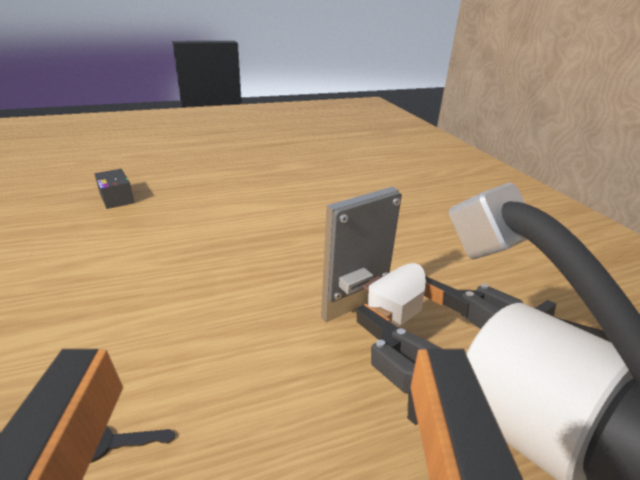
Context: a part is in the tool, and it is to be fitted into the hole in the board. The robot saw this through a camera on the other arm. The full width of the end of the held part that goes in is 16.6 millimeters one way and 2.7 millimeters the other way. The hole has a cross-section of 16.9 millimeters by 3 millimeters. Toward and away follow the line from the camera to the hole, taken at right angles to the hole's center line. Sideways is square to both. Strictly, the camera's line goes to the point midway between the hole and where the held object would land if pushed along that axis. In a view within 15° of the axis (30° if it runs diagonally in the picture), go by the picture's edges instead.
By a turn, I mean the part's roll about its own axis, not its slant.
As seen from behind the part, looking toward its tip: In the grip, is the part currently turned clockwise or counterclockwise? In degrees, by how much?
3 degrees counterclockwise
